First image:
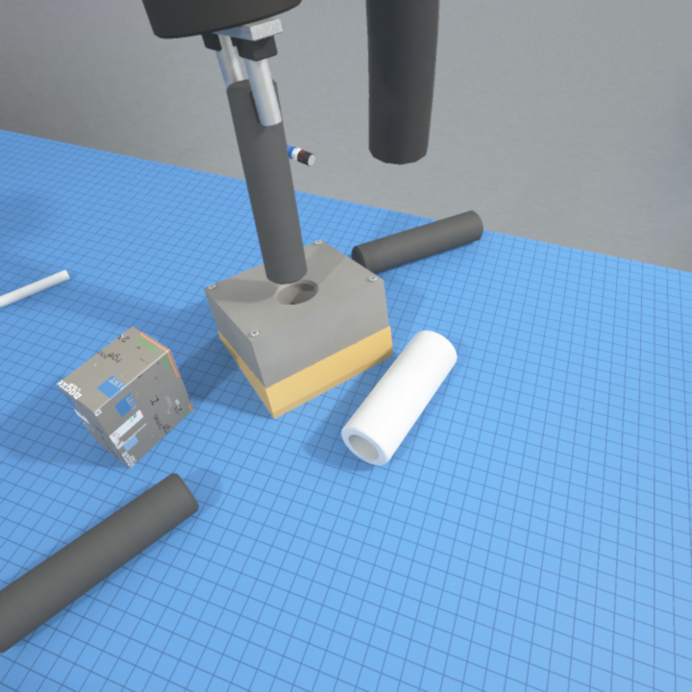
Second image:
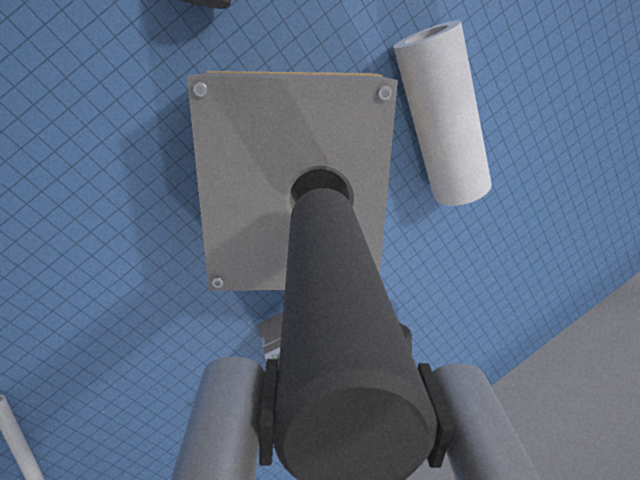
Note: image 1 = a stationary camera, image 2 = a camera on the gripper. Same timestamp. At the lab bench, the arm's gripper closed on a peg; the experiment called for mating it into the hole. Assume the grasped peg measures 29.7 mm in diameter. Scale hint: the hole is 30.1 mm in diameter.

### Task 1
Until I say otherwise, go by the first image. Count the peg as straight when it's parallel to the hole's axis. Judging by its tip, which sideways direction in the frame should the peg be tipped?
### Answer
Right
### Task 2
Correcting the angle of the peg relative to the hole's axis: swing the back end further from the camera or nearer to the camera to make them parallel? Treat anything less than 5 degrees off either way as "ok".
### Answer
ok
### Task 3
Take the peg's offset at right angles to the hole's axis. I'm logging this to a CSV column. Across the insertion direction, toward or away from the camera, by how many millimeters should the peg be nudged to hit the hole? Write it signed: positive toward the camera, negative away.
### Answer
-2.1
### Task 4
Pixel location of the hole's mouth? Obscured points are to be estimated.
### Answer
(295, 291)
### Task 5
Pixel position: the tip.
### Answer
(287, 275)
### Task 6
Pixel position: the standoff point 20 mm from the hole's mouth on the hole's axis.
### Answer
(290, 268)
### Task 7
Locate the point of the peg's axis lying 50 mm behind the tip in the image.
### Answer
(274, 209)
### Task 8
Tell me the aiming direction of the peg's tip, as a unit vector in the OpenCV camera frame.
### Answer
[0.10, 0.80, 0.59]
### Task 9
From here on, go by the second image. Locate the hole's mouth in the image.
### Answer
(319, 199)
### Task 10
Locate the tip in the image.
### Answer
(322, 218)
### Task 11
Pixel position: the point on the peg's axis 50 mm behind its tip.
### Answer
(329, 263)
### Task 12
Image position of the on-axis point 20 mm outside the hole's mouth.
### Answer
(321, 213)
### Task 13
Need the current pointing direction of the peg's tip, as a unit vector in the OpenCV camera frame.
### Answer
[-0.04, -0.36, 0.93]
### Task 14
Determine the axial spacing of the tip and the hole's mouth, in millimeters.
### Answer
16.3 mm
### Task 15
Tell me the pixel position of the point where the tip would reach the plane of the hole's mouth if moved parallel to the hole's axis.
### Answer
(321, 206)
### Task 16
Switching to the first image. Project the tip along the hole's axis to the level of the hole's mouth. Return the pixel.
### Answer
(291, 294)
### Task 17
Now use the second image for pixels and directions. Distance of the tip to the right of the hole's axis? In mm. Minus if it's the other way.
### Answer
+0.2
